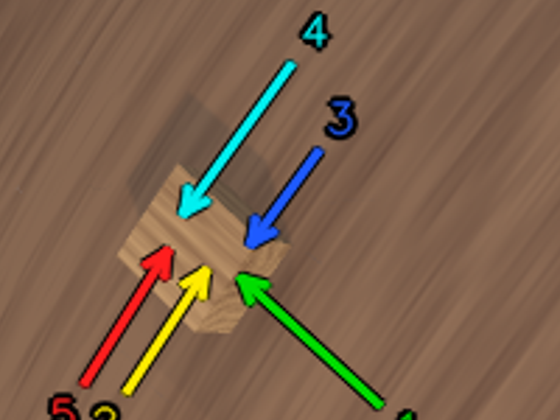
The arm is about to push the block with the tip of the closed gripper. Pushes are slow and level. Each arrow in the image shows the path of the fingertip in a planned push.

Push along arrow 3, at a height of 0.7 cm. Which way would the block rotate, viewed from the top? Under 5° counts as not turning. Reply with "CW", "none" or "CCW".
CW
